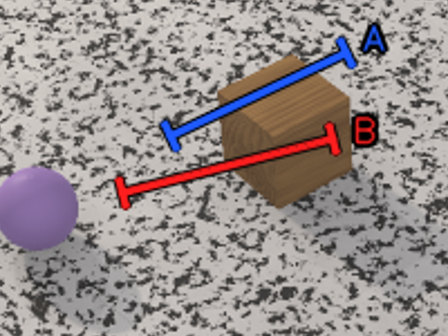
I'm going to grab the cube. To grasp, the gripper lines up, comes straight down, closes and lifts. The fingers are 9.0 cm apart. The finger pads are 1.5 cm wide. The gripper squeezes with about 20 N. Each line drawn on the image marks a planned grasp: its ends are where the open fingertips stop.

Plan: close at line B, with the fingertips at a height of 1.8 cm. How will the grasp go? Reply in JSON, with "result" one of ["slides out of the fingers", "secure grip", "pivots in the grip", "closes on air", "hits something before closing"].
{"result": "hits something before closing"}
